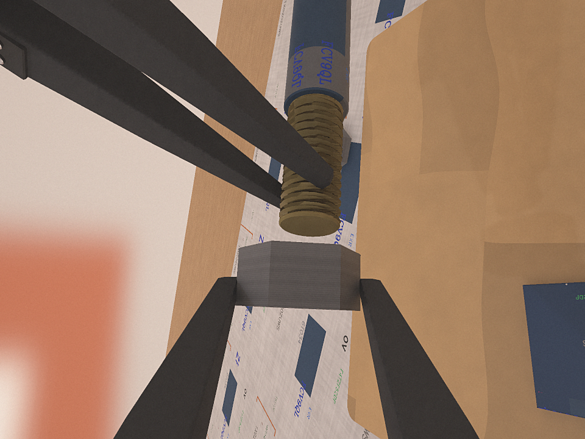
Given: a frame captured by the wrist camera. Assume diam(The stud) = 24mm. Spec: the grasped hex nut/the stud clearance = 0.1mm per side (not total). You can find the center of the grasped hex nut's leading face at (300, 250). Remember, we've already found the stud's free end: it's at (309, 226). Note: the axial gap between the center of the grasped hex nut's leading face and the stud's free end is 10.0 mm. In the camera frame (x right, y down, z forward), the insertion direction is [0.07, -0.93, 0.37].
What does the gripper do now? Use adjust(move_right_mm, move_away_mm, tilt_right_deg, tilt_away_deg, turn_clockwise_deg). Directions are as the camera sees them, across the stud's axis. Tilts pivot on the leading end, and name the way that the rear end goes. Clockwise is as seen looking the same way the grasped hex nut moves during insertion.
adjust(2.7, 1.4, -2, -9, 0)
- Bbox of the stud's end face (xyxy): [280, 215, 338, 236]
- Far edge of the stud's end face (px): (308, 236)
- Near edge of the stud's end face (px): (310, 215)
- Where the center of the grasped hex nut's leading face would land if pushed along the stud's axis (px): (302, 225)
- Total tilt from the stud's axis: 9 degrees
